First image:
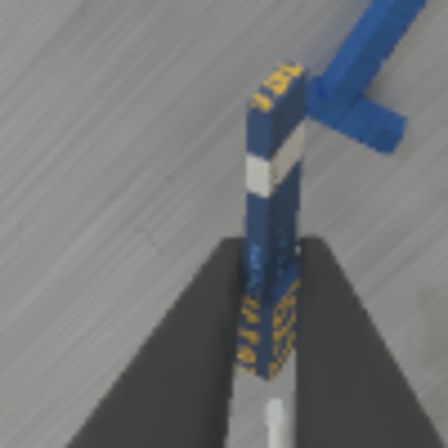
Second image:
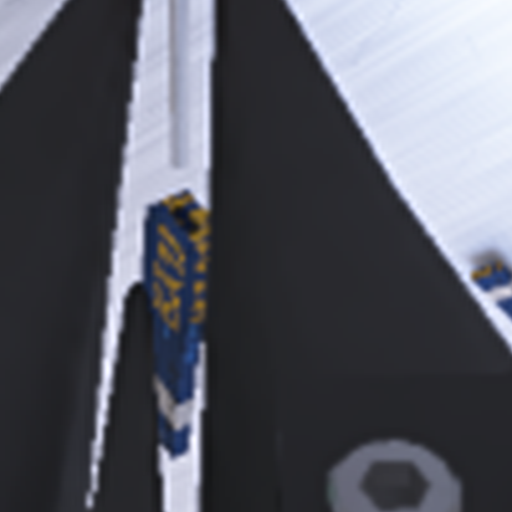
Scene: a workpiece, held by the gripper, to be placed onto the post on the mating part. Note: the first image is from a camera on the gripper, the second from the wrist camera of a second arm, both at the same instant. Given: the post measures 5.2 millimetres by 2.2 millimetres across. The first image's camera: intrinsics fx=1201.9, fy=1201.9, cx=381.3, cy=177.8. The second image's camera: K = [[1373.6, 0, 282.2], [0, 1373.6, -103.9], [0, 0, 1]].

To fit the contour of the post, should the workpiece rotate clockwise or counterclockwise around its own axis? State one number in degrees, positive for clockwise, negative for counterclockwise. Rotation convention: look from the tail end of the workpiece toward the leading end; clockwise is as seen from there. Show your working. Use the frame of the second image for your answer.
Across its leading end, its midline runs from (162, 229) to (207, 210)
Matched to the post, that would run from (159, 220) to (210, 219)
So it's rolled about 27° clockwise
Answer: -27

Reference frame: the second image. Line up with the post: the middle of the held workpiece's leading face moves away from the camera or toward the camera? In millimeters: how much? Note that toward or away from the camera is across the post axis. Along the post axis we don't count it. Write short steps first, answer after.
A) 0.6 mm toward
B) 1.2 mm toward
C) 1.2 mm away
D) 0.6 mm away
The second image: leading end at (185, 219), post at (180, 152)
The first image: leading end at (267, 348), post at (275, 411)
Let g be the gap along the axis, d the offset away from the second image's camera, and s the offset to the right in the second image
s ≈ 0.5 mm
In the second image it looks 8.5 mm out along the axis: 0.59 g - 0.81 d = 8.5
In the first image it looks 8.3 mm out along the axis: 0.71 g + 0.7 d = 8.3
Solving: g = 12.8 mm, d = -1.2 mm
Answer: C

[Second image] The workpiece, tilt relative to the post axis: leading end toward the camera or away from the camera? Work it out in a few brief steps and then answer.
Leading end at (185, 219)
30 mm back along its center line: (171, 369)
If it were straight, that would be at (186, 337)
The difference has a component of 32.5 px toward the camera
At about 6.49 px/mm, that's 32.5 / 6.49 = 5.0 mm
Its tail end leans asin(5.0 / 30) = 10° that way, so its leading end points away from the camera
Answer: away

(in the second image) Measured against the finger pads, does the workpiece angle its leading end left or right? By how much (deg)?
right, 4 degrees

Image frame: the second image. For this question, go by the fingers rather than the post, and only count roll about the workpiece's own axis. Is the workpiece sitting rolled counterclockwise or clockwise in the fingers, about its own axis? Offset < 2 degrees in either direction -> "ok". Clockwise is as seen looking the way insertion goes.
clockwise

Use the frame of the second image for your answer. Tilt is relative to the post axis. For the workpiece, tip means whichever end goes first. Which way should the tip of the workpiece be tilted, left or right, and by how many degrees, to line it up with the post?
Left, 4 degrees
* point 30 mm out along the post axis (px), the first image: (263, 239)
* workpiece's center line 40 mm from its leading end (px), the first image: (277, 119)
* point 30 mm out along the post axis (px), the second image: (181, 283)
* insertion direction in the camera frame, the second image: [0.04, -0.73, -0.68]
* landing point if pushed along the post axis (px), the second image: (184, 160)
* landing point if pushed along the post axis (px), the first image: (271, 418)

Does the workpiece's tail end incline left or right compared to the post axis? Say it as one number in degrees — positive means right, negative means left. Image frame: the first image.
4

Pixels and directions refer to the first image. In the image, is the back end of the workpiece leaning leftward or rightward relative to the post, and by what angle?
Rightward, 4°
